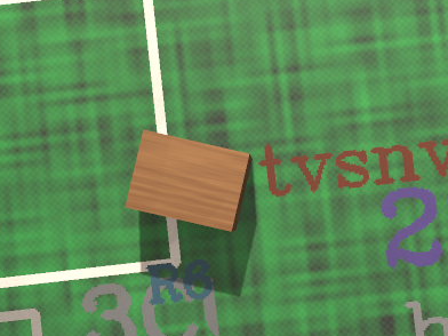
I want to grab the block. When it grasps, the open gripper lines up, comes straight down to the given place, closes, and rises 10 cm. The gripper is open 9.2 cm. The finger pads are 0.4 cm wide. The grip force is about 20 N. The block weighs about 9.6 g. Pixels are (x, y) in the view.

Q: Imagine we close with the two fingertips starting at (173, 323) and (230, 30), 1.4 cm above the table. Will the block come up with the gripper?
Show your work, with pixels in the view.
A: Way in: clear.
The fingers overlap it by 0.7 cm from their tips.
Width at the pads: 2.3 cm
Once gripped, the pads press on it head-on.
Weight: about 9.6 g
Center of mass: (191, 182), 0.3 cm horizontally from the middle of where it's gripped
The pads can hold that.
Answer: Yes
